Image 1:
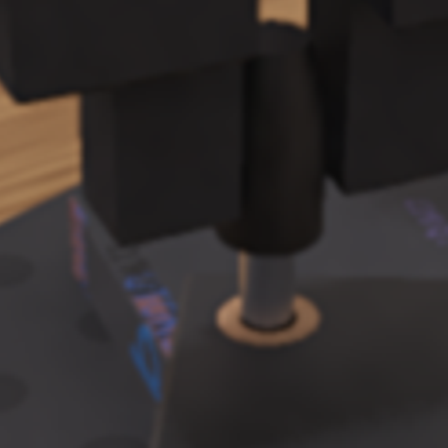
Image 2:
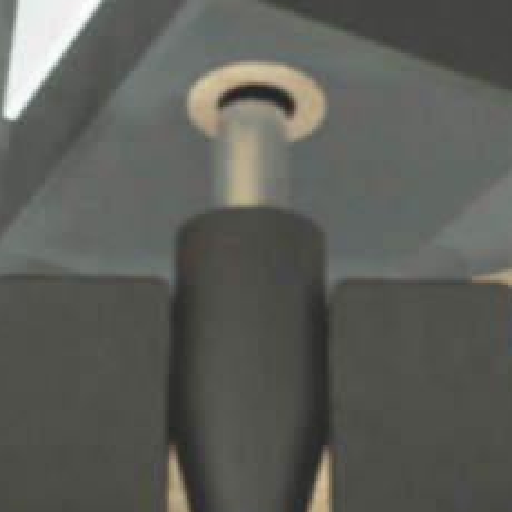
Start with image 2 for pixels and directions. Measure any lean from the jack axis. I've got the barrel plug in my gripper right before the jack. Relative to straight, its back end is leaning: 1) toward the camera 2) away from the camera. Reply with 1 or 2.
2
